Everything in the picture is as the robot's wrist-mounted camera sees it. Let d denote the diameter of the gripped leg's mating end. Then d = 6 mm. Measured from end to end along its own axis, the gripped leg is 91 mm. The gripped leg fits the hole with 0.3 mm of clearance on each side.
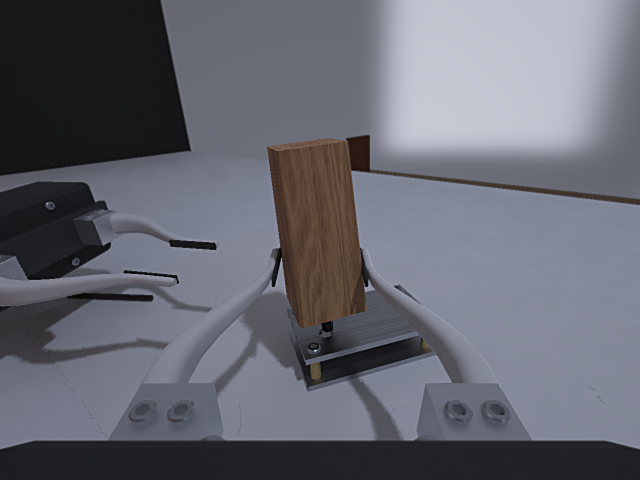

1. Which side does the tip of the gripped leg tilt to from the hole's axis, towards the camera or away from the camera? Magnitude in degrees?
Towards, 1°
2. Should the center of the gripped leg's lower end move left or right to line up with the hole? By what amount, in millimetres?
Left, 1 mm
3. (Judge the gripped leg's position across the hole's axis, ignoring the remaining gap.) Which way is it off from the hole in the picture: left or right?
Right
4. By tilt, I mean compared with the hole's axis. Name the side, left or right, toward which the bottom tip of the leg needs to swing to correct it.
left
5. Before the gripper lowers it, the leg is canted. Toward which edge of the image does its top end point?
Left
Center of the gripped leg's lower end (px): (327, 328)
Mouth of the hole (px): (325, 332)
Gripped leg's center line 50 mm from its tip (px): (316, 237)
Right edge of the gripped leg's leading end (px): (333, 328)
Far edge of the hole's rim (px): (325, 328)
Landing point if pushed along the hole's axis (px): (328, 332)
